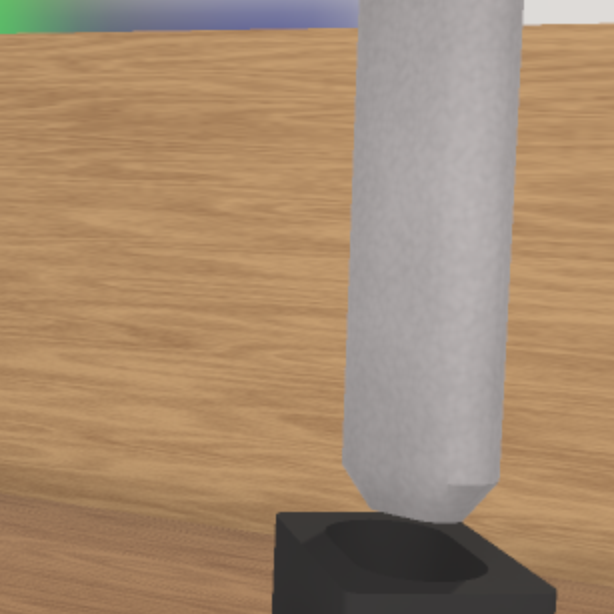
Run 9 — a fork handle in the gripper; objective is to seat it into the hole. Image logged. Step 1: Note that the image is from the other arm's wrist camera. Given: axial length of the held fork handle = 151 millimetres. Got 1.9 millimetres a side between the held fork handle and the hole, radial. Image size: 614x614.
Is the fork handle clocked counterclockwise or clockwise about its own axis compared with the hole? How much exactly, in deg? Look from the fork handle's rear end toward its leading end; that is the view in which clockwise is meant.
Counterclockwise, 27°
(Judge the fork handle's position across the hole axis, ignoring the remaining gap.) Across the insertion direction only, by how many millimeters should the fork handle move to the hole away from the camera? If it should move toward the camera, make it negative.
-4 mm
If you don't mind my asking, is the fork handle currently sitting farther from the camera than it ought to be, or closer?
farther
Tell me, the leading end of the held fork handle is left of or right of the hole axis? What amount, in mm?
Right, 1 mm
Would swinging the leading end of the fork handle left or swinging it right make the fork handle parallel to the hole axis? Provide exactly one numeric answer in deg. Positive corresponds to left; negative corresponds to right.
1
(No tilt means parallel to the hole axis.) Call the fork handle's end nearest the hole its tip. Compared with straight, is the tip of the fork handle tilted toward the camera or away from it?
The tip is tilted 4° toward the camera.
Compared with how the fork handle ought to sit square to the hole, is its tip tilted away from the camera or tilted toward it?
Toward it
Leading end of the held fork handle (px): x=415, y=513
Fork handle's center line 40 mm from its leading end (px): x=434, y=78
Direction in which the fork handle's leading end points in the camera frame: [-0.01, 0.99, 0.11]
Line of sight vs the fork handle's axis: 80°
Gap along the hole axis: 2 mm
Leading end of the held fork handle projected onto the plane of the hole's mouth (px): x=413, y=537
